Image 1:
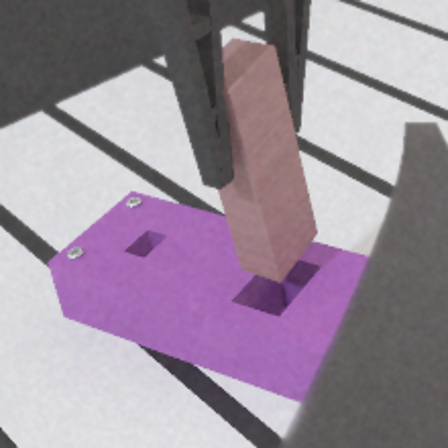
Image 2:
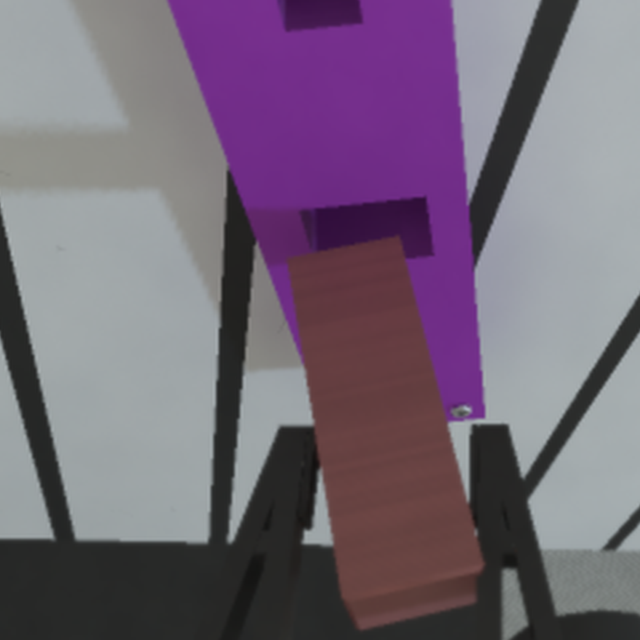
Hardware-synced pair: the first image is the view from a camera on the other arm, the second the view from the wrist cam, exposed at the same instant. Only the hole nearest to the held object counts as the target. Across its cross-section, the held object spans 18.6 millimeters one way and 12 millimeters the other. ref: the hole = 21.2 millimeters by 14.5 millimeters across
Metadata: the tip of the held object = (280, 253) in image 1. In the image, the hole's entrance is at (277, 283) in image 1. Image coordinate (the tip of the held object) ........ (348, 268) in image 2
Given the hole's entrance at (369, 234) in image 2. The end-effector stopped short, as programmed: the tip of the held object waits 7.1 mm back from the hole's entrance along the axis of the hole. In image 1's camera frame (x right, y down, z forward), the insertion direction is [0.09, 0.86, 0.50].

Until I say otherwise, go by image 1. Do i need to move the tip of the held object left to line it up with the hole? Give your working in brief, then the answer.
Leading end at (280, 253), hole at (277, 283)
Gap along the axis ≈ 7.1 mm
Pushed straight in, it lands at (284, 274)
Its miss has a component of 8.3 px right
Scale that way ≈ 3.86 px/mm
Offset = 8.3 / 3.86 = 2.2 mm
Answer: Yes

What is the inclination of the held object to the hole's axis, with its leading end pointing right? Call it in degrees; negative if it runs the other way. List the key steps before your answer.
Leading end at (280, 253)
50 mm back along its center line: (240, 99)
If it were straight, that would be at (255, 84)
The difference has a component of 17.0 px left
At about 4.33 px/mm, that's 17.0 / 4.33 = 3.9 mm
Its tail end leans asin(3.9 / 50) = 4° that way, so its leading end points right
Answer: 4

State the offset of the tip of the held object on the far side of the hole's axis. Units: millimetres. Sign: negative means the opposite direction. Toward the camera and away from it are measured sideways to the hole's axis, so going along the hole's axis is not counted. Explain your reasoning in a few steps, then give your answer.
Image 1: leading end at (280, 253), hole at (277, 283)
Image 2: leading end at (348, 268), hole at (369, 234)
Let g be the gap along the axis, d the offset away from image 1's camera, and s the offset to the right in image 1
s ≈ 2.2 mm
In image 1 it looks 7.5 mm out along the axis: 0.77 g + 0.63 d = 7.5
In image 2 it looks -3.8 mm across the axis (right is positive): -0.71 d - 0.7 s = -3.8
Solving: g = 7.1 mm, d = 3.2 mm
Answer: 3.2

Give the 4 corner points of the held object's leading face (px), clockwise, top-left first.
(281, 225), (315, 235), (280, 282), (245, 270)

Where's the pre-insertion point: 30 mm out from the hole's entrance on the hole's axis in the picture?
(262, 188)

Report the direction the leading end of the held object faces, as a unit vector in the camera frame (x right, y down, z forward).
[0.15, 0.79, 0.59]

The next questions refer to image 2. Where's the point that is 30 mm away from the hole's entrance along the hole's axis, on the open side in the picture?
(376, 376)

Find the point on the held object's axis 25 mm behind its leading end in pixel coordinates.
(373, 388)

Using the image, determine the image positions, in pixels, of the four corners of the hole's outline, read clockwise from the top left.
(298, 210), (426, 196), (434, 255), (316, 268)

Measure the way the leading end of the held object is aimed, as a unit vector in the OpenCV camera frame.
[-0.23, -0.82, 0.52]

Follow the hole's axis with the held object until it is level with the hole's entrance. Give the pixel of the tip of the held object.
(347, 237)

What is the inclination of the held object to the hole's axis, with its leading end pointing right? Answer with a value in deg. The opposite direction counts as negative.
-7

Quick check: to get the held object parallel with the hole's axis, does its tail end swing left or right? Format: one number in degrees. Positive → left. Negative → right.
7
